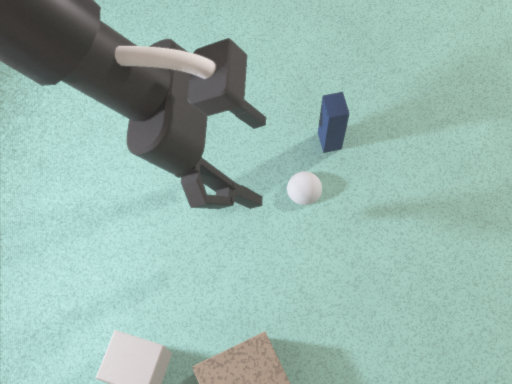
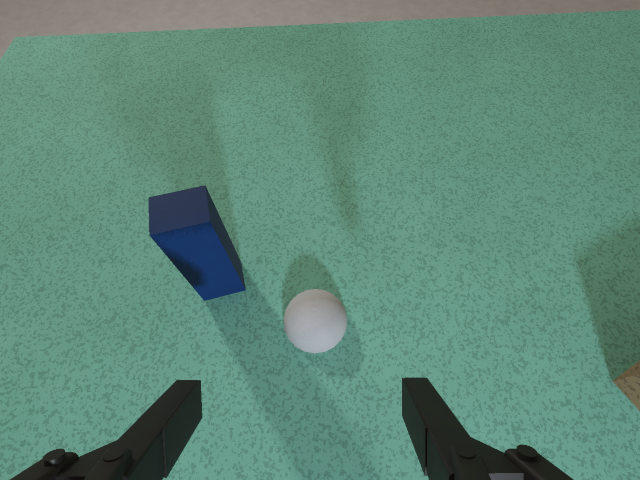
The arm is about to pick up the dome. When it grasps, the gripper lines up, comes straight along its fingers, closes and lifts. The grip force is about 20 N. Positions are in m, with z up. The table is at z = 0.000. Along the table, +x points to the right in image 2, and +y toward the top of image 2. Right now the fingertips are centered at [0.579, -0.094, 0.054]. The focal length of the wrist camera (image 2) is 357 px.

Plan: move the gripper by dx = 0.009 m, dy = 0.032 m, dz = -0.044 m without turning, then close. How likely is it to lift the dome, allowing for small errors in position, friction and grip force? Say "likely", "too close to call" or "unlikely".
unlikely
